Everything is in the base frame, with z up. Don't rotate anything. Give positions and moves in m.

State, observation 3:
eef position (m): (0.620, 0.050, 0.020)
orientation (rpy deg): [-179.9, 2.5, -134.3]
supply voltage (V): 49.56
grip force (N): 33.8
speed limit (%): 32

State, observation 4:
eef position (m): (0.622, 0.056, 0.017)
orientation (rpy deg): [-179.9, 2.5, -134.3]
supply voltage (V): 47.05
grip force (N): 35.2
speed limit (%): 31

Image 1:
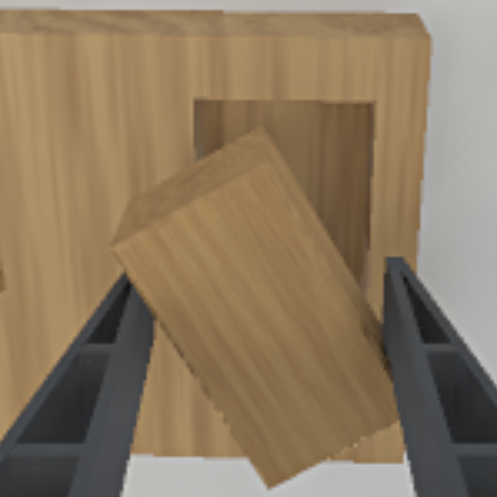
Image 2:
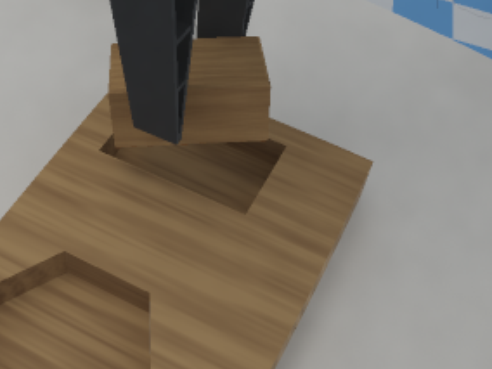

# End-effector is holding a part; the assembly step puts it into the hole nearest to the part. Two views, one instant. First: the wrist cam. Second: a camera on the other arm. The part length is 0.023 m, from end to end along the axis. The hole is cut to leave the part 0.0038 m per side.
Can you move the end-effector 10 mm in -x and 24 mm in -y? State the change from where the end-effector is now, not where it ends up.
(-0.010, -0.024, 0.000)
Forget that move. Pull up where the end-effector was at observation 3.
(0.620, 0.050, 0.020)
